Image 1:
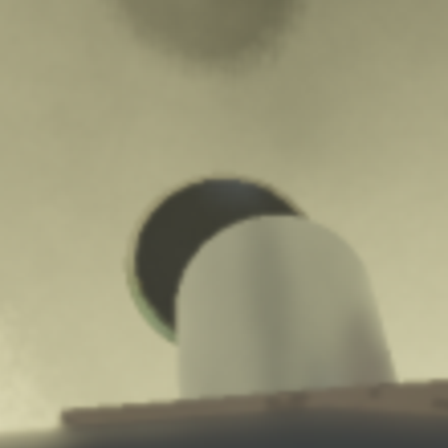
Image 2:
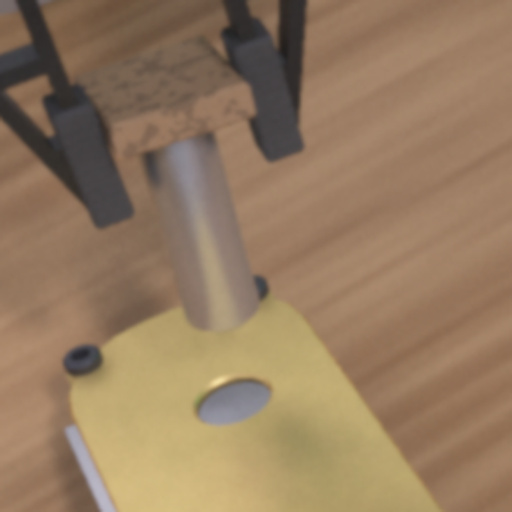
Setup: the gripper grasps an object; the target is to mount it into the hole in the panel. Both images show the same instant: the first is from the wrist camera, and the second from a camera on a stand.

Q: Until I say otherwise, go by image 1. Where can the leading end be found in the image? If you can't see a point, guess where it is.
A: [274, 298]

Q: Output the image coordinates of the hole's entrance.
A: [224, 267]

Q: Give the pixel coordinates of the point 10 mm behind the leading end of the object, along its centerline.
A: [284, 368]

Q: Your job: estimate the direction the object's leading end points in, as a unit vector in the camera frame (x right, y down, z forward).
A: [-0.08, -0.33, 0.94]

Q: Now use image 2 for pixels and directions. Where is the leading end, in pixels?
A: [225, 318]

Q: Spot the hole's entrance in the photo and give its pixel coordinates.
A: [232, 398]

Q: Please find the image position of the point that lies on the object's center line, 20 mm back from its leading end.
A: [192, 202]

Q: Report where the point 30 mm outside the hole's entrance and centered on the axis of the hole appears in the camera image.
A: [170, 236]

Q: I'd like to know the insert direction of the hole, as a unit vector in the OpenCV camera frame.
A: [0.19, 0.69, 0.69]

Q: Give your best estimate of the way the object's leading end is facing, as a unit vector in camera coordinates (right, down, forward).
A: [0.13, 0.73, 0.67]

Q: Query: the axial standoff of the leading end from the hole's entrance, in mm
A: 12.2 mm

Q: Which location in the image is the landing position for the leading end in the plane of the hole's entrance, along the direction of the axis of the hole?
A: [248, 380]

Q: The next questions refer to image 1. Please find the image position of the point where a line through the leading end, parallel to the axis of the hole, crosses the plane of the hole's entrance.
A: [278, 225]

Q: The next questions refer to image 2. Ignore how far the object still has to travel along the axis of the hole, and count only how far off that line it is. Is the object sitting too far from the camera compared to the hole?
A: Yes

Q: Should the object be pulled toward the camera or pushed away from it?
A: pulled

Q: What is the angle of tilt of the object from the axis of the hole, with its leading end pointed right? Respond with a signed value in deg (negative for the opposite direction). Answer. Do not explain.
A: -4

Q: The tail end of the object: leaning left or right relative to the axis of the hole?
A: right
